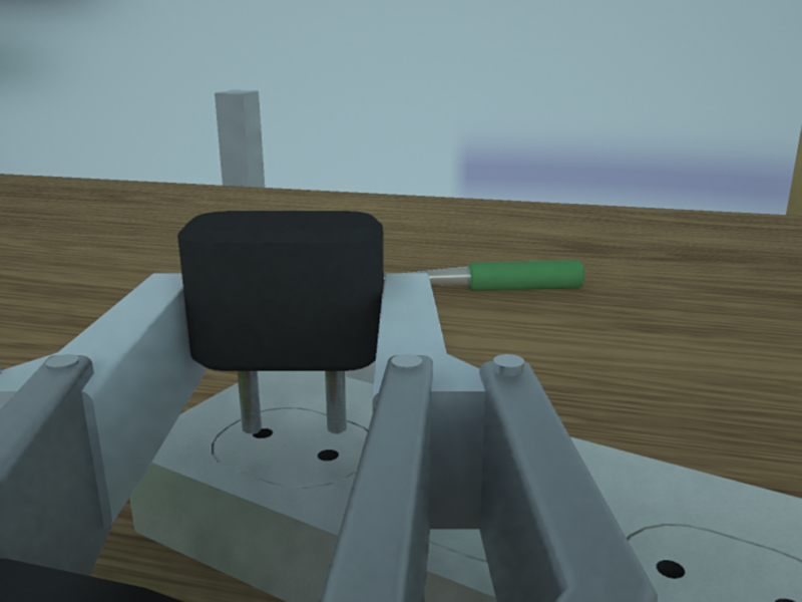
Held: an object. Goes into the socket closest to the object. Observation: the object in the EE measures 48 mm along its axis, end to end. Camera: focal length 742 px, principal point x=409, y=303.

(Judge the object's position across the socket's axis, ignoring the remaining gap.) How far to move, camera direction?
3 mm away from the camera.

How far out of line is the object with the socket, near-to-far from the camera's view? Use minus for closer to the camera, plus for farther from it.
-3 mm

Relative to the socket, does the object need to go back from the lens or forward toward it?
Back from the lens, 3 mm.

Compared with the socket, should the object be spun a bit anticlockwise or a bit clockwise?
clockwise

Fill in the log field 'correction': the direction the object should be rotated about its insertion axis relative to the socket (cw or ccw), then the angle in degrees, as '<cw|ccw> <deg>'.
cw 30.3

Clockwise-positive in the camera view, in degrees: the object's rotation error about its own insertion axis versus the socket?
-30.3°
